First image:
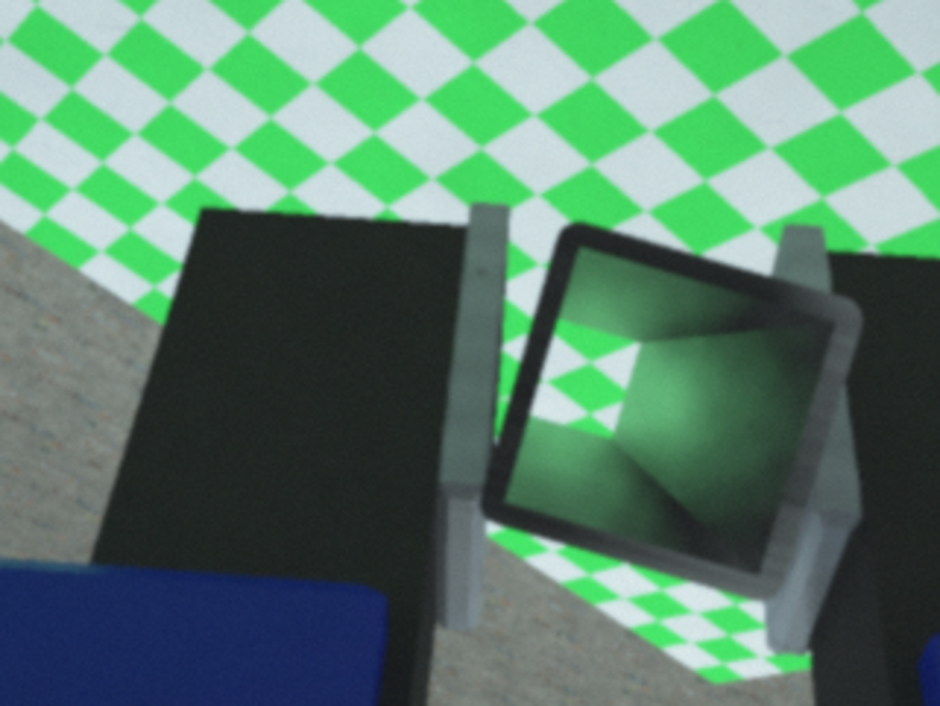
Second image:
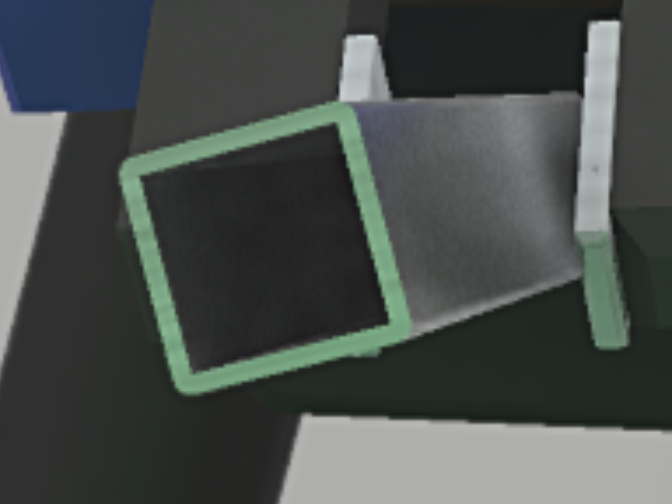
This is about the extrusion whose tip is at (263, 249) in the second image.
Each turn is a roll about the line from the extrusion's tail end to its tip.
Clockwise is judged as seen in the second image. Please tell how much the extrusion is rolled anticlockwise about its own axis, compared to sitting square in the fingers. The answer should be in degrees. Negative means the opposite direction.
12

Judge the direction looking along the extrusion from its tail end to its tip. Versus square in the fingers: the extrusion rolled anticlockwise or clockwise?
Clockwise

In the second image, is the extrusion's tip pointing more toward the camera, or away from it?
Toward

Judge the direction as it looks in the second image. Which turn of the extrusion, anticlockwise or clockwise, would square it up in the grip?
Clockwise

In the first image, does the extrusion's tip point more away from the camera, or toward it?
Away
